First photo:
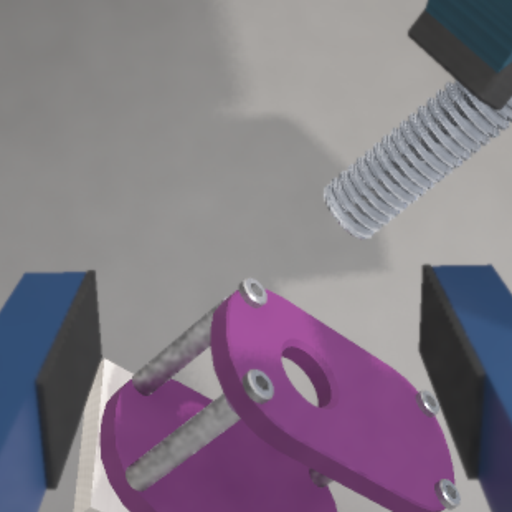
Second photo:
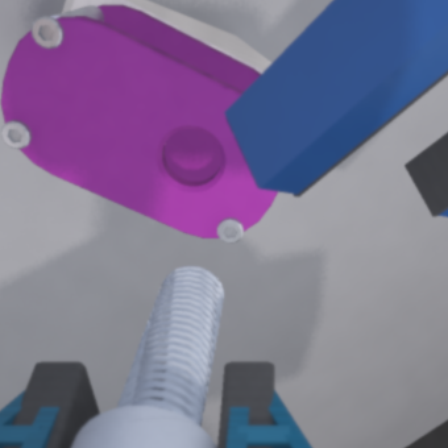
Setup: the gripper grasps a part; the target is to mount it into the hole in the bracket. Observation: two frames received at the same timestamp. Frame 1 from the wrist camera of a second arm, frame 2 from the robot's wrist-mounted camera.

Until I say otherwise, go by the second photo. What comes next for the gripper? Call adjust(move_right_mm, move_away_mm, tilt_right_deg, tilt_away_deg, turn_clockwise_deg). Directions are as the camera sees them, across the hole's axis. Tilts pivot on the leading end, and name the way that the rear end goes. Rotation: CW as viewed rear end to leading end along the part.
adjust(-8.0, -17.5, 0, 0, 0)
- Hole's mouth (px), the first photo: [310, 373]
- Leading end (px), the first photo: [345, 213]
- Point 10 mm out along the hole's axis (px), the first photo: [352, 342]
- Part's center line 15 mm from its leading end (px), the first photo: [411, 159]
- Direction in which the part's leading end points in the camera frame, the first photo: [-0.69, 0.56, 0.46]
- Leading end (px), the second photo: [192, 292]
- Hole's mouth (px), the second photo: [191, 159]
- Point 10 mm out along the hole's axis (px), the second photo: [184, 175]
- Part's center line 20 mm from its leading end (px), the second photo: [176, 354]
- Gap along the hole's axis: 21 mm
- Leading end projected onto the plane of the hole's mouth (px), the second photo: [204, 245]
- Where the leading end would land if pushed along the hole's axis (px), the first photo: [263, 281]
